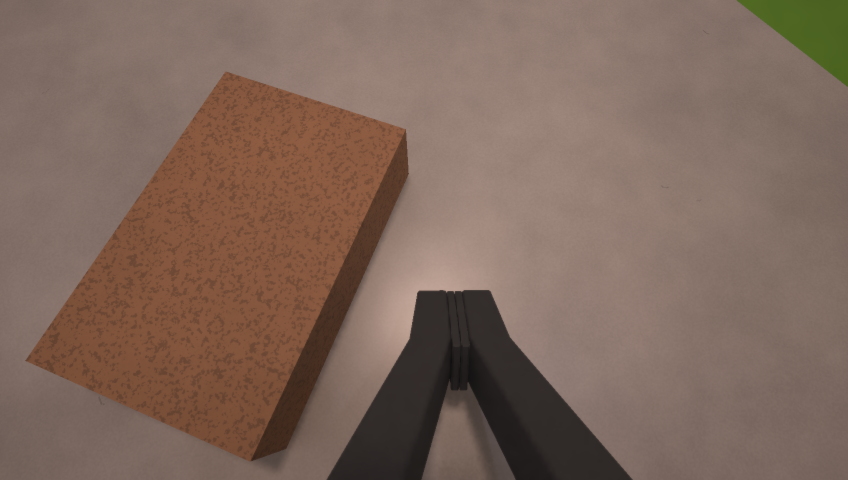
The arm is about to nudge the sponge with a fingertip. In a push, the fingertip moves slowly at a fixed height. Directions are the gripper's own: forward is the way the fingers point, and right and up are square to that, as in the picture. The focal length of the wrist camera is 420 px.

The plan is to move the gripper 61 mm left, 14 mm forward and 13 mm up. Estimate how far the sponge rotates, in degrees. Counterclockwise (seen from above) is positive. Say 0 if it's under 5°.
0
